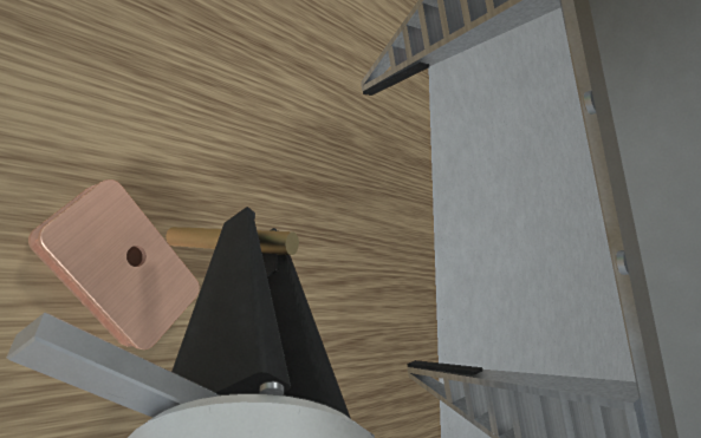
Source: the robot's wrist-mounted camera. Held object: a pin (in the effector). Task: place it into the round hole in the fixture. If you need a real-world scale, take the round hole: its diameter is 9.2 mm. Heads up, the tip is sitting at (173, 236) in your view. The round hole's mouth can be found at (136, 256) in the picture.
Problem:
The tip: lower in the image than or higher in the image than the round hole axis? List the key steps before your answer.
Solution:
Tip at (173, 236), round hole at (136, 256)
Gap along the axis ≈ 16.3 mm
Pushed straight in, it lands at (155, 239)
Its miss has a component of 14.4 px toward the top of the picture
Scale that way ≈ 2.29 px/mm
Offset = 14.4 / 2.29 = 6.3 mm
So: higher
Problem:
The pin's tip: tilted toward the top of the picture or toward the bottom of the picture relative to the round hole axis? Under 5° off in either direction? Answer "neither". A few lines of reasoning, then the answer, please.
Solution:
Tip at (173, 236)
50 mm back along its center line: (269, 242)
If it were straight, that would be at (248, 224)
The difference has a component of 20.6 px toward the bottom of the picture
At about 2.92 px/mm, that's 20.6 / 2.92 = 7.1 mm
Its back end leans asin(7.1 / 50) = 8° that way, so its tip points toward the top of the picture
So: up
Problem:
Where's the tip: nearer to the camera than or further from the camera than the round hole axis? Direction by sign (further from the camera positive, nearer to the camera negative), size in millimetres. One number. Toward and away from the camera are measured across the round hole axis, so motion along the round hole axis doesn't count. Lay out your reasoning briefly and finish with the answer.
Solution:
Tip at (173, 236), round hole at (136, 256)
Gap along the axis ≈ 16.3 mm
Pushed straight in, it lands at (155, 239)
Its miss has a component of 20.7 px further from the camera
Scale that way ≈ 2.12 px/mm
Offset = 20.7 / 2.12 = 9.8 mm
So: 9.8
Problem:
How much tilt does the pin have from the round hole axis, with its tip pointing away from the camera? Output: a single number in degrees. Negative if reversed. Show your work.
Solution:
If it were straight, the pin would be seen about 30° from end-on
It's seen about 41° from end-on
Its back end leans 41 - 30 = 11° further from the camera, so its tip points nearer to the camera
So: -11
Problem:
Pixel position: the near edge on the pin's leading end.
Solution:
(166, 237)
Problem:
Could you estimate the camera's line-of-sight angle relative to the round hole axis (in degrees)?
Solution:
25
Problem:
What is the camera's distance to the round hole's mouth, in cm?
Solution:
20.7 cm
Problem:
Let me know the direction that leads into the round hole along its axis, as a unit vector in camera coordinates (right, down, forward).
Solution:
[-0.64, 0.10, 0.76]
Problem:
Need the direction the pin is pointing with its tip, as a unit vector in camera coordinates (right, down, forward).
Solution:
[-0.79, -0.03, 0.62]
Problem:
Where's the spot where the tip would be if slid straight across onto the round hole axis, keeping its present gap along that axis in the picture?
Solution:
(154, 254)
